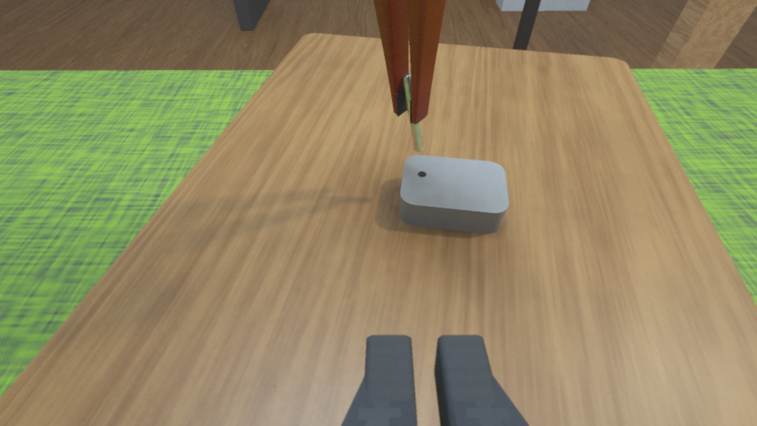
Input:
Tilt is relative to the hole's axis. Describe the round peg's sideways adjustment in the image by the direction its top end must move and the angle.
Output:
Right, 14°
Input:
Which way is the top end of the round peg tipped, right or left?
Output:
It's tipped left.
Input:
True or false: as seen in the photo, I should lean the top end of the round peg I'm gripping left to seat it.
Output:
False
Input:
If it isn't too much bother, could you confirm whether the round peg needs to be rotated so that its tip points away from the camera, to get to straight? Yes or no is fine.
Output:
Yes
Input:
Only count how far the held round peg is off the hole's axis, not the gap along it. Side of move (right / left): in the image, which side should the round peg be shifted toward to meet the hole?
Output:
Right
